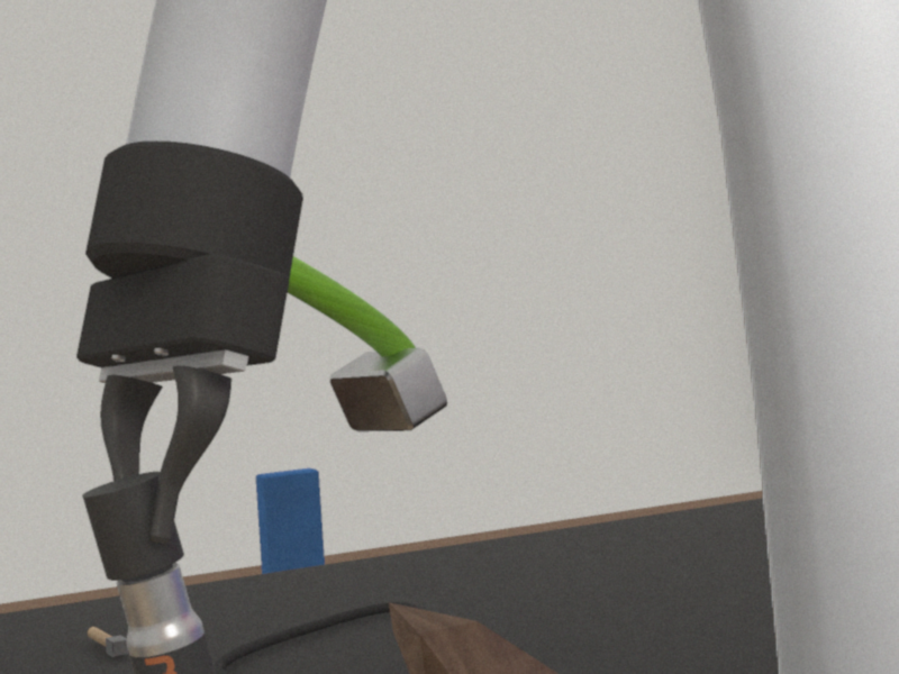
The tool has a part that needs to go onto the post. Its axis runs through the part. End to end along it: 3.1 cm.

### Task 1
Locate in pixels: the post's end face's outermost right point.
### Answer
(177, 563)
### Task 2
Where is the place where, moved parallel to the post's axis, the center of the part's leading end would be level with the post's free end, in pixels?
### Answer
(147, 572)
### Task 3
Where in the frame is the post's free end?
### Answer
(147, 572)
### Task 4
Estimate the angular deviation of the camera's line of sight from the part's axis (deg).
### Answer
79°
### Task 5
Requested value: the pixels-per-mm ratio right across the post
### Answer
2.9
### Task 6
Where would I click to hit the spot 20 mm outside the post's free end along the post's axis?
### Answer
(132, 519)
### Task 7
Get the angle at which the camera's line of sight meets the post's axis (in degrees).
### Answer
78°
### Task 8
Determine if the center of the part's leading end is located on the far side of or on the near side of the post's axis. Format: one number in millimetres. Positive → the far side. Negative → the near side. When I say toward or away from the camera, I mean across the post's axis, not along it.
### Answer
0.7
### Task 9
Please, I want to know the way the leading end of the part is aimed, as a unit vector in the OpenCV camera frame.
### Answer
[0.26, 0.96, 0.10]
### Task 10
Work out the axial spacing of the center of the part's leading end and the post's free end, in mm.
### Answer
2.2 mm
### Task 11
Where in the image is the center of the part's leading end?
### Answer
(145, 566)
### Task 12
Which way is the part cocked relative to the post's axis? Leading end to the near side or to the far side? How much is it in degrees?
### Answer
near side, 1°
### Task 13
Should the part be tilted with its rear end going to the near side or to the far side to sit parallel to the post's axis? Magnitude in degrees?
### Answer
near side, 1°
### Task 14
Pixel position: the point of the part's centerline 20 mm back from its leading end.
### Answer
(130, 513)
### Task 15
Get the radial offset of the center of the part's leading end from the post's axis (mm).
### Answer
0.7 mm
